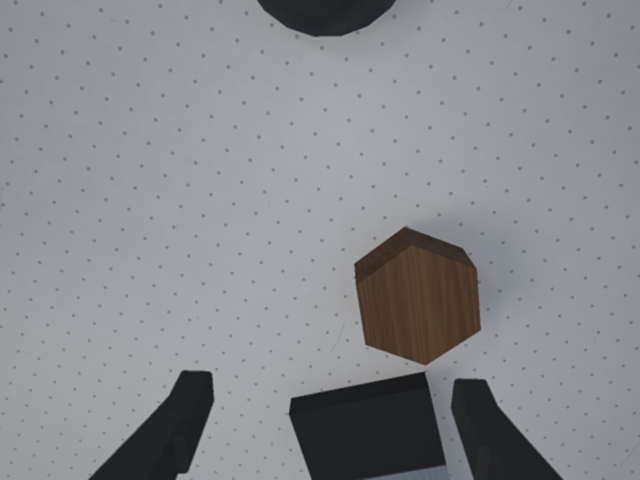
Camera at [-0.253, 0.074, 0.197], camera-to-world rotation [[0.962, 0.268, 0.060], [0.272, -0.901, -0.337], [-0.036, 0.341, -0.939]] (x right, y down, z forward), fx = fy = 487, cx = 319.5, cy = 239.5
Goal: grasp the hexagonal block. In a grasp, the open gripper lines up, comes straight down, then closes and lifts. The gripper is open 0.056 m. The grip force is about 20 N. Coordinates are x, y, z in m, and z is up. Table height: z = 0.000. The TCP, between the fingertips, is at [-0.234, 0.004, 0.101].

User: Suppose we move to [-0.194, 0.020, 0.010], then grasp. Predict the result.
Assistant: A finger catches its edge, and pushes it aside.

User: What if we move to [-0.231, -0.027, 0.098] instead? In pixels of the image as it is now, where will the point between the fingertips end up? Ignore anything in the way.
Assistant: [311, 479]

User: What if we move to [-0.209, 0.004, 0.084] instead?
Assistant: [420, 374]

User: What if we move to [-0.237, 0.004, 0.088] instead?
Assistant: [321, 356]

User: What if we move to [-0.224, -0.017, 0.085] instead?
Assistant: [344, 422]

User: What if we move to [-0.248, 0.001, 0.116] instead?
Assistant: [262, 430]

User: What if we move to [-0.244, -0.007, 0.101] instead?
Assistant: [278, 413]

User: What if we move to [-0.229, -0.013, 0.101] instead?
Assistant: [332, 451]
